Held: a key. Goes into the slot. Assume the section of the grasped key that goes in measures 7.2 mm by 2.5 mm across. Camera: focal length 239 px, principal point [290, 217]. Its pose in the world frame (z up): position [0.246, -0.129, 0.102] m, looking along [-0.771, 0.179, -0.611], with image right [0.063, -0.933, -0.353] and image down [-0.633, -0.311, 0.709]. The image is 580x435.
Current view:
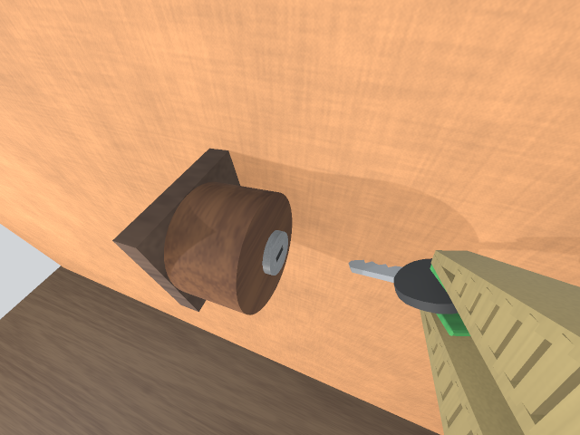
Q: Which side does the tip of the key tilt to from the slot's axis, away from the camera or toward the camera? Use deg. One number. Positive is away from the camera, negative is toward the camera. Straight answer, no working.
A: 35
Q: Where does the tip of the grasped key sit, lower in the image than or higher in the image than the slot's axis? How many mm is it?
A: Higher, 3.1 mm
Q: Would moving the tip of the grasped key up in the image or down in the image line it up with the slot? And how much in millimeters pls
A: Down, 3.1 mm
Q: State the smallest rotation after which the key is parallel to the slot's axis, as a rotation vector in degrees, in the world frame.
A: [17, 3, -30]
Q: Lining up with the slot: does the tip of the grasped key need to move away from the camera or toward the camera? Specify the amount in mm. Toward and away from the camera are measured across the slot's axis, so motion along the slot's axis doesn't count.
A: Toward, 5.1 mm
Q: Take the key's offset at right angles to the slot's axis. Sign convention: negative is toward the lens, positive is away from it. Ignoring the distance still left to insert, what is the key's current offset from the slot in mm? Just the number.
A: 5.1
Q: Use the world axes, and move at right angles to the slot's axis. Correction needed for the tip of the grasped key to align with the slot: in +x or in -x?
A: +x
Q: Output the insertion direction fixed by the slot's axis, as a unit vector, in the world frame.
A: [-0.19, 0.98, 0.00]
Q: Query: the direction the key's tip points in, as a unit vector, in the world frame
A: [-0.64, 0.71, -0.29]
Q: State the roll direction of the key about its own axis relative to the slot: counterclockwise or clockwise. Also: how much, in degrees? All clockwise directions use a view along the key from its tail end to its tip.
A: Unclear from this view: probably between 30° clockwise and 1° clockwise. I'd look again from closer, or from another side.
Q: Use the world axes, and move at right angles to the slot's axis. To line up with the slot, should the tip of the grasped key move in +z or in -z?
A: +z
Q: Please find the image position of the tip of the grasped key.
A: [350, 264]
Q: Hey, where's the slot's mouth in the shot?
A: [279, 253]
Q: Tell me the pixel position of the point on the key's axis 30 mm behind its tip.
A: [422, 279]
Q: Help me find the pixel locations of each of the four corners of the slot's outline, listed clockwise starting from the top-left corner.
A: [282, 244], [283, 248], [276, 262], [275, 258]
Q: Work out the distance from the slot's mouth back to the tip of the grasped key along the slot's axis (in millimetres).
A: 31.3 mm
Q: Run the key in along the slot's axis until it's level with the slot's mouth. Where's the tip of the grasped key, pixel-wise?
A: [284, 247]
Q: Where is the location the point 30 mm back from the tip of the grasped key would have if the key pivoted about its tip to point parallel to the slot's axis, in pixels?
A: [426, 283]
